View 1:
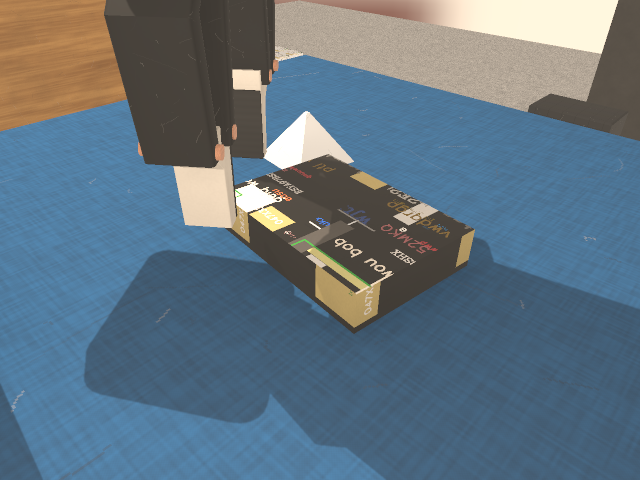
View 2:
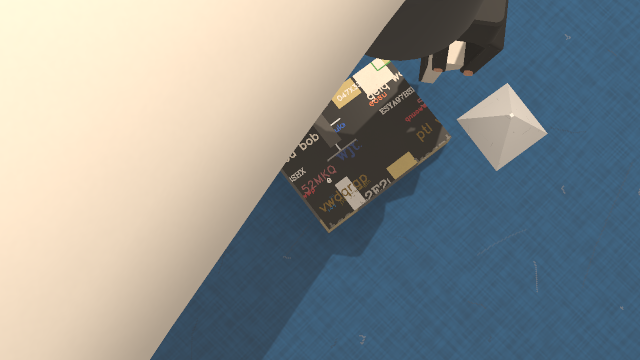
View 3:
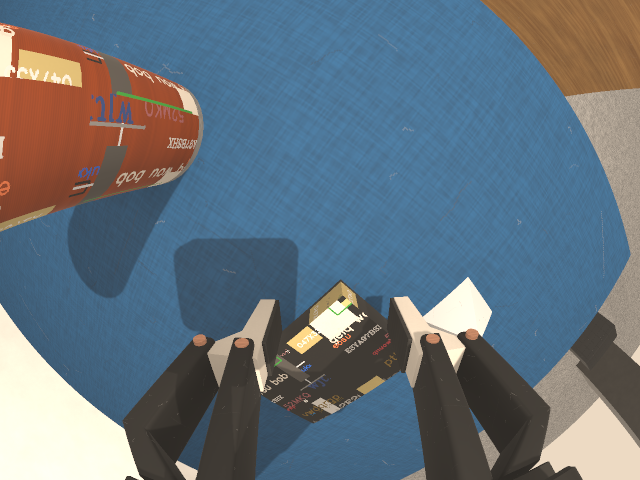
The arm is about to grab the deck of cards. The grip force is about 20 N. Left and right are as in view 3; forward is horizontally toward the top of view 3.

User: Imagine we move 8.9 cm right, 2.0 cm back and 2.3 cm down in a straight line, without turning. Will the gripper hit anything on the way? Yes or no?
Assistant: Yes
